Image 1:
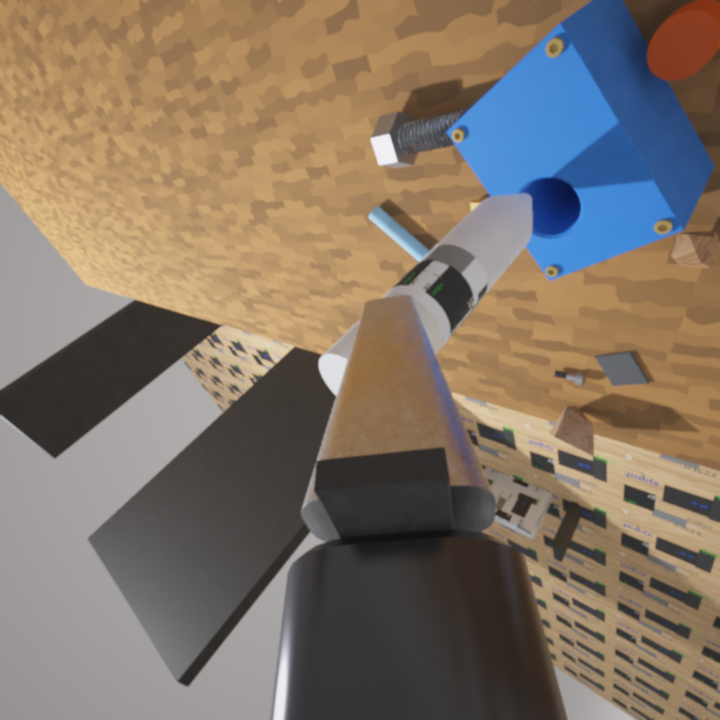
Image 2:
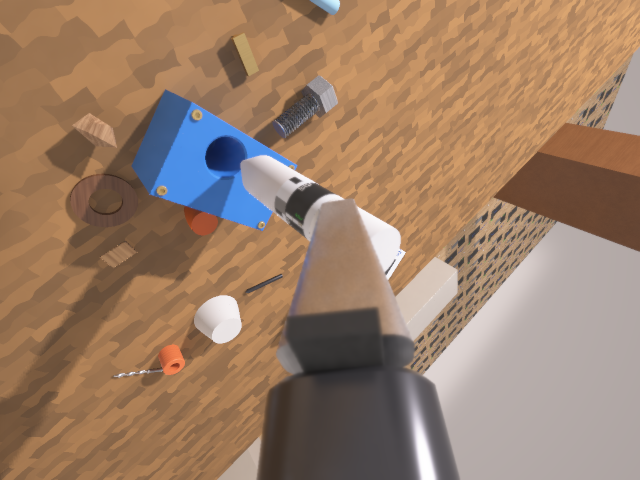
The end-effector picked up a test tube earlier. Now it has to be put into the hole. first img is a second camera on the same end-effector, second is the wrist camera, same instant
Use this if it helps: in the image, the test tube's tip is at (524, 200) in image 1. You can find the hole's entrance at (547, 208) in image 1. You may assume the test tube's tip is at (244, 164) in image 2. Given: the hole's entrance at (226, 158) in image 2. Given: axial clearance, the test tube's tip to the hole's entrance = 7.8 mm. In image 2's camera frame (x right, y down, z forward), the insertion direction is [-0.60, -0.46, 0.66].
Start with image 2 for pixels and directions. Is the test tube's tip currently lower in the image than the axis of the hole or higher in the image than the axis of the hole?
lower
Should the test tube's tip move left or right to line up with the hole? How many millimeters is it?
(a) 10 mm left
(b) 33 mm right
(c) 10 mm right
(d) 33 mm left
a
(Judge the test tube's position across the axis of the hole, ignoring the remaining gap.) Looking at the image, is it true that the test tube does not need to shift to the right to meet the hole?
Yes
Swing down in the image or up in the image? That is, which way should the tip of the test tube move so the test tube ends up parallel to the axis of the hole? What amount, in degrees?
down, 1 degree
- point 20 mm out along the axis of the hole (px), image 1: (531, 228)
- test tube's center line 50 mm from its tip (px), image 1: (476, 252)
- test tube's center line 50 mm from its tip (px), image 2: (279, 188)
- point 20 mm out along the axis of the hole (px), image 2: (238, 166)
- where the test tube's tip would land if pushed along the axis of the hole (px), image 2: (240, 161)
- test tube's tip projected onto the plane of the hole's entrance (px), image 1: (531, 193)
